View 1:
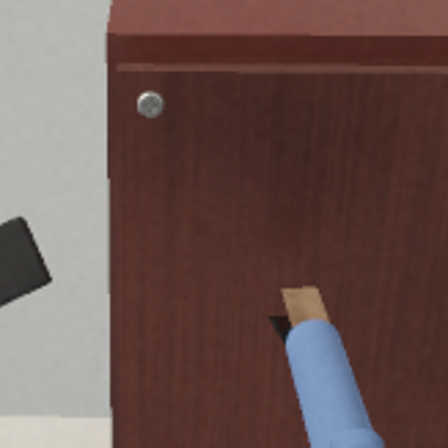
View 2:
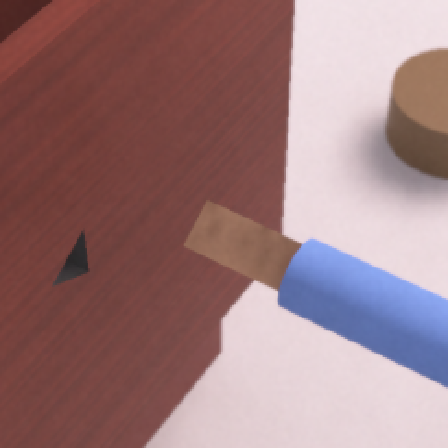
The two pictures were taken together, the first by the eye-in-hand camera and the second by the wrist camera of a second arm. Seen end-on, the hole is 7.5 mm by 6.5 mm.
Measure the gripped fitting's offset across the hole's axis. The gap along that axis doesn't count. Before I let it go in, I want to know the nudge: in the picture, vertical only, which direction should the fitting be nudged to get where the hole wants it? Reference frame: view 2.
Down

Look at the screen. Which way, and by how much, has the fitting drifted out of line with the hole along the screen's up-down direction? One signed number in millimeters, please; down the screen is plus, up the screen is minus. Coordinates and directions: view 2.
-10.1 mm

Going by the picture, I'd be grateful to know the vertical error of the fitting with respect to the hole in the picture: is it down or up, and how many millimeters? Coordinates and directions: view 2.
Up, 10.1 mm

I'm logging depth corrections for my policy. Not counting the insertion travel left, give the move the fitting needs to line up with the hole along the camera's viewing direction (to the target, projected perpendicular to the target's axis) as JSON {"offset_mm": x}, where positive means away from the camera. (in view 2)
{"offset_mm": -7.0}

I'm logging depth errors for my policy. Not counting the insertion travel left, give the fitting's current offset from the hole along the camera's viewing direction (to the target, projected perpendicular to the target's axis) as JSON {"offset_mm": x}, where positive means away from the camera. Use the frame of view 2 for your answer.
{"offset_mm": 7.0}
